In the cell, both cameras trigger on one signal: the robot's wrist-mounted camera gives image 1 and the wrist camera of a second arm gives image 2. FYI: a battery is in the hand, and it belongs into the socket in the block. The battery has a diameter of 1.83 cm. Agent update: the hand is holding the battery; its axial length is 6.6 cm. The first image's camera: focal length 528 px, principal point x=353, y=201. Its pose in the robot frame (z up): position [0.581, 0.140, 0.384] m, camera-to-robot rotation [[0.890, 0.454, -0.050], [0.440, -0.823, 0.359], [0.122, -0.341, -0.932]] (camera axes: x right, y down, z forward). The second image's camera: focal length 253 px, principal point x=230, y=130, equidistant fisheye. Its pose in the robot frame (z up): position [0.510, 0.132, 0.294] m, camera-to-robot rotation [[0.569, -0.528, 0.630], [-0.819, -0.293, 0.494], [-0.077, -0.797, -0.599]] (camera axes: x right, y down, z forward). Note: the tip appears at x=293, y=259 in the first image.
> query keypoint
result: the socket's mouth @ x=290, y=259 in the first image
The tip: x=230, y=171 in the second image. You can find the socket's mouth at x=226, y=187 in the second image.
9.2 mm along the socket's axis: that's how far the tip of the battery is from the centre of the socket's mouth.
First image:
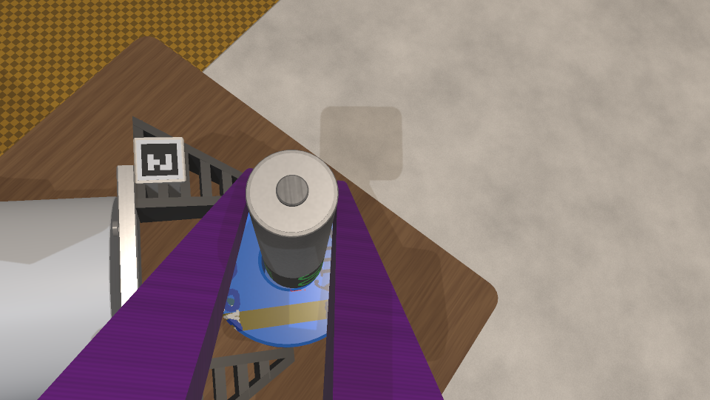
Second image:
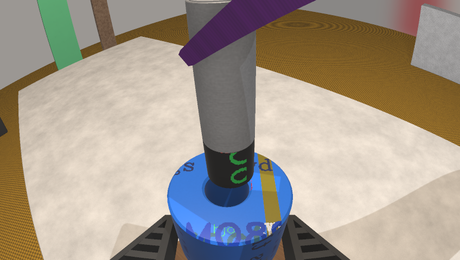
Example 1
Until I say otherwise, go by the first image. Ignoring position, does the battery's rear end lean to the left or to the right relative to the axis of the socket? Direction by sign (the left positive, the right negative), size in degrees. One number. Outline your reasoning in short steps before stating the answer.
Tip at x=293, y=259
50 mm back along its center line: x=292, y=213
If it were straight, that would be at x=299, y=222
The difference has a component of 6.5 px to the left
At about 4.51 px/mm, that's 6.5 / 4.51 = 1.4 mm
Its rear end leans asin(1.4 / 50) = 2° that way, so its tip points to the right
=> 2

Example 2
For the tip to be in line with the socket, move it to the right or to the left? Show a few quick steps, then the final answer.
Tip at x=293, y=259, socket at x=290, y=259
Gap along the axis ≈ 9.2 mm
Pushed straight in, it lands at x=293, y=263
Its miss has a component of 3.1 px to the right
Scale that way ≈ 3.05 px/mm
Offset = 3.1 / 3.05 = 1.0 mm
=> left

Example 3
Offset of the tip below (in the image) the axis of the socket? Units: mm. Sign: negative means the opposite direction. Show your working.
Tip at x=293, y=259, socket at x=290, y=259
Gap along the axis ≈ 9.2 mm
Pushed straight in, it lands at x=293, y=263
Its miss has a component of 4.4 px toward the bottom of the picture
Scale that way ≈ 3.02 px/mm
Offset = 4.4 / 3.02 = 1.5 mm
=> 1.5
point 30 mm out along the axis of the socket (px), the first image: x=292, y=241
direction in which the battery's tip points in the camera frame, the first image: [-0.10, 0.31, 0.95]
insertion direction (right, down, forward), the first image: [-0.13, 0.27, 0.95]
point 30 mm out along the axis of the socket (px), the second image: x=226, y=130
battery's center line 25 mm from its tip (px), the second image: x=227, y=120
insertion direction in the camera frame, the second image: [0.00, 0.80, 0.60]
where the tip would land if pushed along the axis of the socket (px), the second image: x=230, y=185

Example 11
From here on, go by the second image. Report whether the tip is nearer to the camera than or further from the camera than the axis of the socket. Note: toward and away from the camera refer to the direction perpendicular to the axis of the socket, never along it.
further
